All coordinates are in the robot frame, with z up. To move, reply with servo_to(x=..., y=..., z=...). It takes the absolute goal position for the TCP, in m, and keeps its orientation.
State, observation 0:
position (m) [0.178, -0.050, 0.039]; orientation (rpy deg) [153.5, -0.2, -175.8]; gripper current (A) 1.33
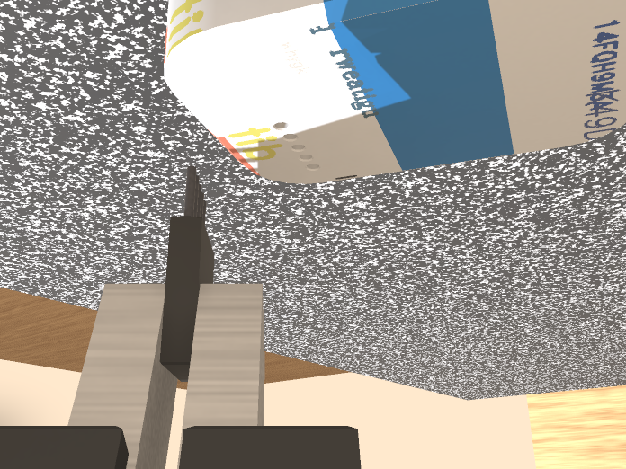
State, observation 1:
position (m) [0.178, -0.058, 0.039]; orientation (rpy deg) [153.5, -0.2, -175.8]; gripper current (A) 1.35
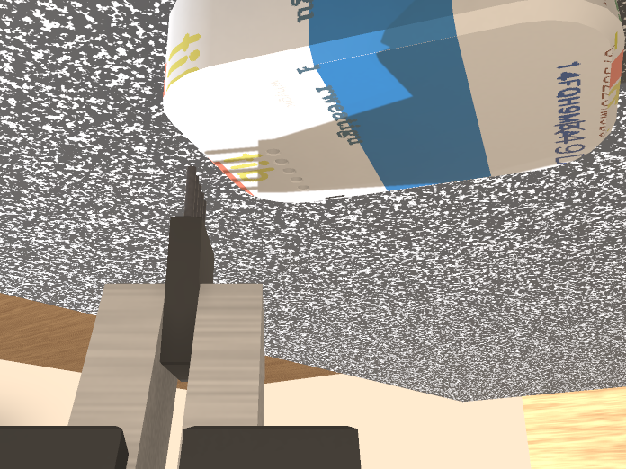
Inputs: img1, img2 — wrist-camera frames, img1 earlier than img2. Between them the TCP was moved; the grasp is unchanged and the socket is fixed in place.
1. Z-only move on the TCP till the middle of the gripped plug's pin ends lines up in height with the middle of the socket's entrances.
servo_to(x=0.178, y=-0.058, z=0.037)
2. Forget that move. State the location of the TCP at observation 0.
[0.178, -0.050, 0.039]
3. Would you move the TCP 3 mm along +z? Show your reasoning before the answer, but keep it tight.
Now at [0.178, -0.058, 0.039]
Move by [0.000, 0.000, 0.003]
x: 0.178 + 0.000 = 0.178
y: -0.058 + 0.000 = -0.058
z: 0.039 + 0.003 = 0.042
Answer: servo_to(x=0.178, y=-0.058, z=0.042)
